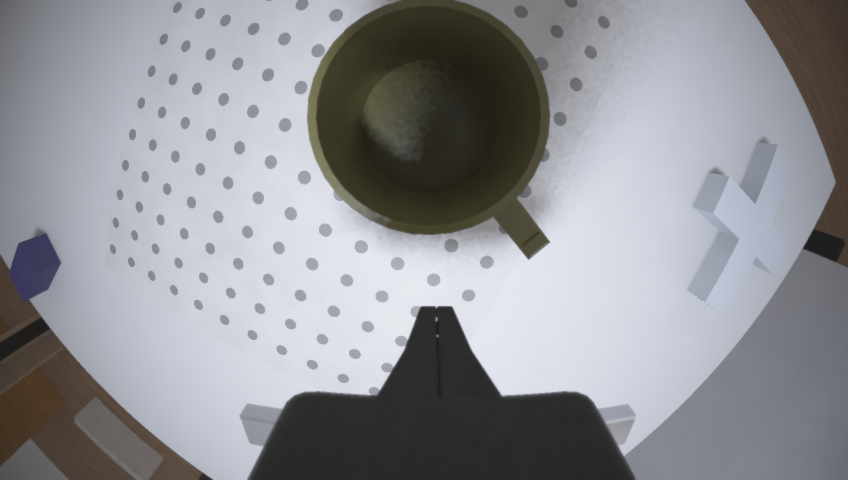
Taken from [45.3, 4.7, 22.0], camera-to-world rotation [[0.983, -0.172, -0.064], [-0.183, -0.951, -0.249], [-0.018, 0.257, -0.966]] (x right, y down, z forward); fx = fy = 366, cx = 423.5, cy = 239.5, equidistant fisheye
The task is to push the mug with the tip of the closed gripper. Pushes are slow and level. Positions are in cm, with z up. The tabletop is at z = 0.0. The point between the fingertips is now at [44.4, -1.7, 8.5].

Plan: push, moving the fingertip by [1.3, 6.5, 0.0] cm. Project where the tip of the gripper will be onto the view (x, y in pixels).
[440, 143]

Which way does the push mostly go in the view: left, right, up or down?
up

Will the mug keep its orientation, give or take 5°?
Yes
